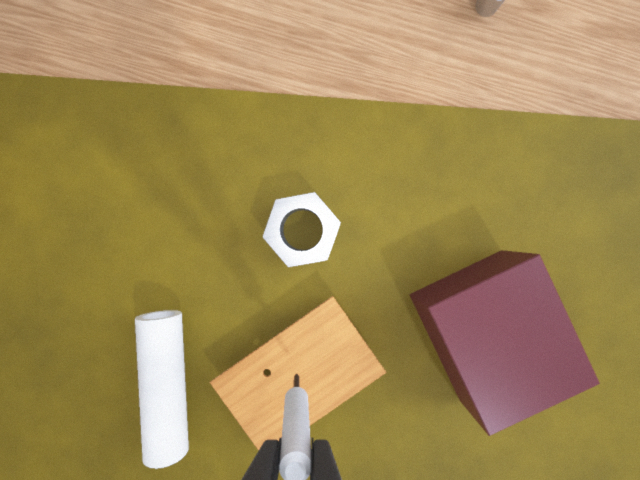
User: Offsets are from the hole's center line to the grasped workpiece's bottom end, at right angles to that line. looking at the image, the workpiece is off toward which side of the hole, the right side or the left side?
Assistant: the right side
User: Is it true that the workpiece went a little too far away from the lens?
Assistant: No
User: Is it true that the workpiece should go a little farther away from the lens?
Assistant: Yes
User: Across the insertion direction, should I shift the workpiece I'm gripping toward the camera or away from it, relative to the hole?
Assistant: I should shift it away from the camera.
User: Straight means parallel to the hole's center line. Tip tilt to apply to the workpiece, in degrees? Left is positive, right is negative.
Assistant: -4°
